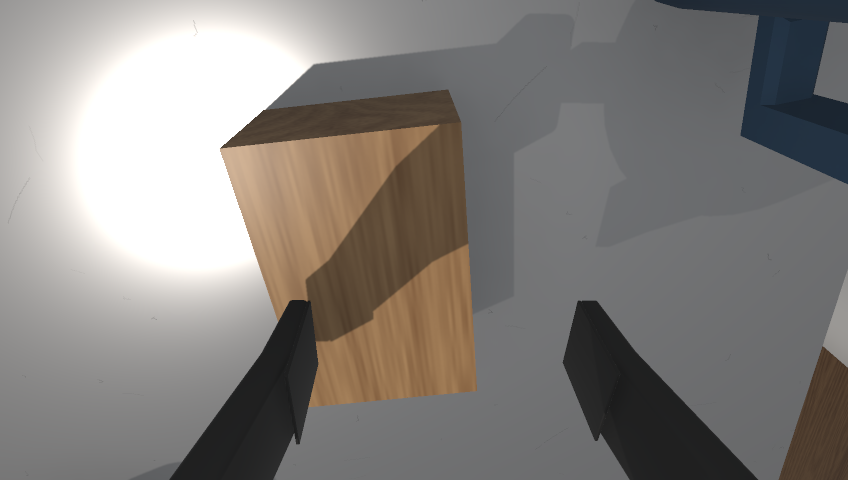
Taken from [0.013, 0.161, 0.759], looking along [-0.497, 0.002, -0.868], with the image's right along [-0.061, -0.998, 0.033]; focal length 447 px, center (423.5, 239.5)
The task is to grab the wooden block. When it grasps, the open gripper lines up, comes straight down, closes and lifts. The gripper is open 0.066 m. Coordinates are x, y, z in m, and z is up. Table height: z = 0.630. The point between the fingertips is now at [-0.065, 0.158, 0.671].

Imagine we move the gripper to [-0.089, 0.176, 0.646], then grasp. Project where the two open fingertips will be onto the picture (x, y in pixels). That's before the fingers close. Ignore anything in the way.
[286, 342] and [485, 342]

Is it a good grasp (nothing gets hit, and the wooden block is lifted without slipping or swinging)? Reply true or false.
true

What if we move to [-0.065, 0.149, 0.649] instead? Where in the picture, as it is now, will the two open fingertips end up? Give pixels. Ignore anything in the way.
[355, 282] and [574, 282]

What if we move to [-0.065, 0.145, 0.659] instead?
[367, 302] and [601, 302]

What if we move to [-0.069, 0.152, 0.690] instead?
[326, 405] and [618, 402]

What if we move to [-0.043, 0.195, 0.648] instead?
[179, 224] and [420, 226]

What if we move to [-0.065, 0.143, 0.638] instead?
[378, 259] and [582, 260]

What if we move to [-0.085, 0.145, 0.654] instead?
[376, 341] and [586, 340]
